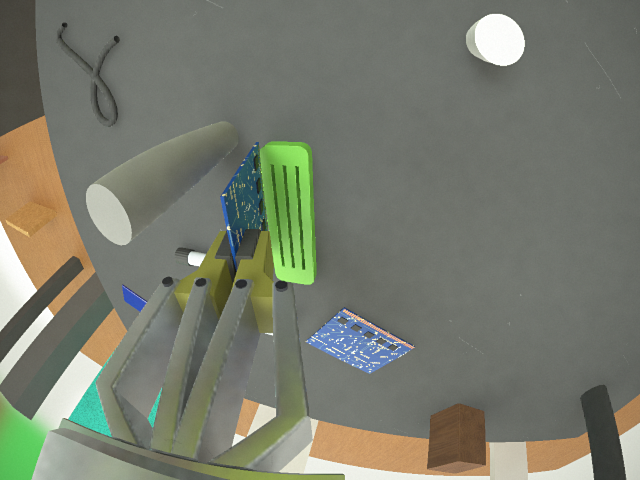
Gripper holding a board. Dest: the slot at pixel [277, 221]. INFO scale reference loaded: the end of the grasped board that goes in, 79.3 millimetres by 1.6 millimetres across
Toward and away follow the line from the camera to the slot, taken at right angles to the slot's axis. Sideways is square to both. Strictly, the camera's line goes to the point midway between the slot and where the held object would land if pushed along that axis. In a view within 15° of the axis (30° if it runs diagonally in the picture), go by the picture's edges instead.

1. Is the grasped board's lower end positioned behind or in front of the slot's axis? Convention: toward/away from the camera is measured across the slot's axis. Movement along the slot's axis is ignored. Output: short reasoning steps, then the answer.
Leading end at (263, 201), slot at (277, 221)
Gap along the axis ≈ 3.4 mm
Pushed straight in, it lands at (265, 198)
Its miss has a component of 10.4 px toward the viewer
Scale that way ≈ 1.21 px/mm
Offset = 10.4 / 1.21 = 8.6 mm
Final answer: in front
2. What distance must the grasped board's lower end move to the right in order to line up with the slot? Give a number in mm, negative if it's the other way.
+15.3
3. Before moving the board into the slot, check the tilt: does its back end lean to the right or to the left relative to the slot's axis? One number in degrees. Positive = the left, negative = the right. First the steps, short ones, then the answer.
Leading end at (263, 201)
20 mm back along its center line: (257, 217)
If it were straight, that would be at (250, 217)
The difference has a component of 6.2 px to the right
At about 1.7 px/mm, that's 6.2 / 1.7 = 3.6 mm
Its back end leans asin(3.6 / 20) = 10° that way, so its leading end points to the left
Final answer: -10
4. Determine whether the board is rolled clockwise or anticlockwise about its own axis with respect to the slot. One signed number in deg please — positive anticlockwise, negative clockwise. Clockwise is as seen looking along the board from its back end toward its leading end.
-1
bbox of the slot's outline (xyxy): [270, 167, 284, 265]
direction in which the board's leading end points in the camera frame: [0.00, -0.57, 0.82]
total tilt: 13 deg
